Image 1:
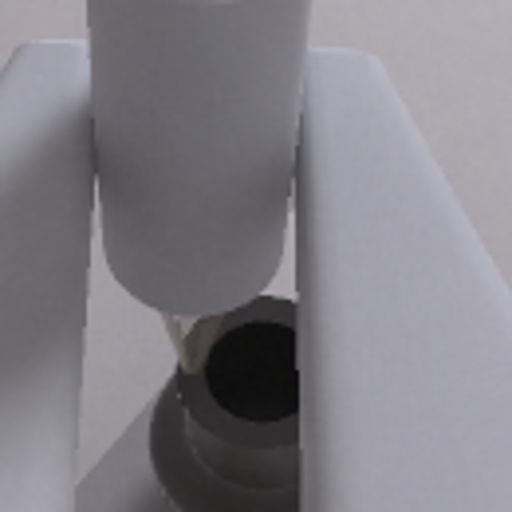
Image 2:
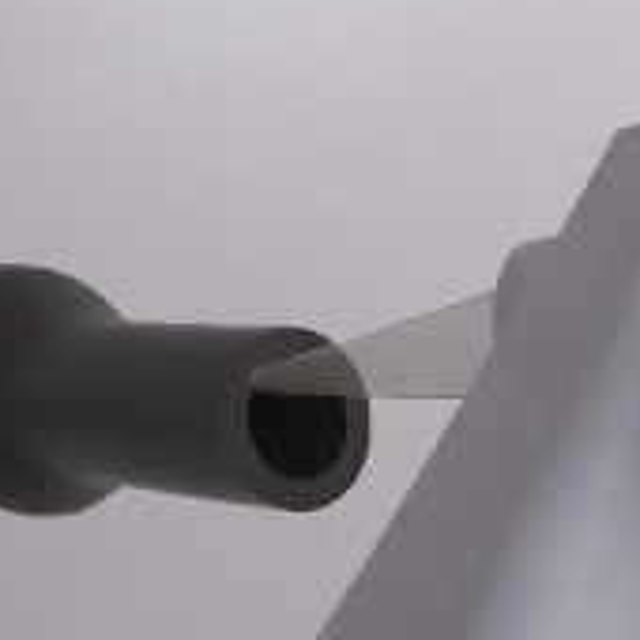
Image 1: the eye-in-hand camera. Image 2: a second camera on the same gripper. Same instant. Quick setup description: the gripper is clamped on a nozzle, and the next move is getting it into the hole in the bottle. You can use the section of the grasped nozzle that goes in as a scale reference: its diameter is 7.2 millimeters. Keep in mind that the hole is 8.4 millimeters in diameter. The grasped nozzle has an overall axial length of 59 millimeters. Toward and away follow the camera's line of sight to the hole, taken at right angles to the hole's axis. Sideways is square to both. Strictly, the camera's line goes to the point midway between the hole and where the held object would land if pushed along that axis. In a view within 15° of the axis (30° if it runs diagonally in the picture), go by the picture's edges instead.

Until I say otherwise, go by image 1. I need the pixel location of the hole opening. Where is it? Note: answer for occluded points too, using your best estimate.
(262, 371)
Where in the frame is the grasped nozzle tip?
(190, 365)
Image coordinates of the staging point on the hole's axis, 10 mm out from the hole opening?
(261, 342)
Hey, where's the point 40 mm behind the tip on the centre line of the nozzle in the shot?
(196, 102)
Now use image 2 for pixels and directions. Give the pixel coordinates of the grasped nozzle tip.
(258, 379)
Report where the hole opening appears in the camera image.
(298, 419)
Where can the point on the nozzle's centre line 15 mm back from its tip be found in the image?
(452, 354)
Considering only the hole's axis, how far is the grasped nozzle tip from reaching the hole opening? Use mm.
1.5 mm
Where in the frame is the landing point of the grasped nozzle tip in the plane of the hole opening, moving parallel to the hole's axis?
(242, 379)
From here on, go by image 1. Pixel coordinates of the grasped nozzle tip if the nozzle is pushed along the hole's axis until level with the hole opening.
(191, 369)
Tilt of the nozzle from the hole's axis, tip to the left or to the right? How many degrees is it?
Left, 3 degrees
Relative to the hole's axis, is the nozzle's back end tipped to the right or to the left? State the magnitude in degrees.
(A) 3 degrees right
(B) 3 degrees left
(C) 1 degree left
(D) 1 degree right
A
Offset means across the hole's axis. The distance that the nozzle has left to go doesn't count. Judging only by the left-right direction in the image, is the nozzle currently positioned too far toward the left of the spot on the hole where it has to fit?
Yes
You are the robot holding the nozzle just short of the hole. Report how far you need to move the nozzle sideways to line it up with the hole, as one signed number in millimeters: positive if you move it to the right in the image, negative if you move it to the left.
+5.2 mm
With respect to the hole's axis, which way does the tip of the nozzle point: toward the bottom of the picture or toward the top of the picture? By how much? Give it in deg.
Down, 10 degrees
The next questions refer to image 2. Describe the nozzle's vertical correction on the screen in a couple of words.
Move it down
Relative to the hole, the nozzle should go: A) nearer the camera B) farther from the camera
B
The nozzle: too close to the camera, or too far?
Too close
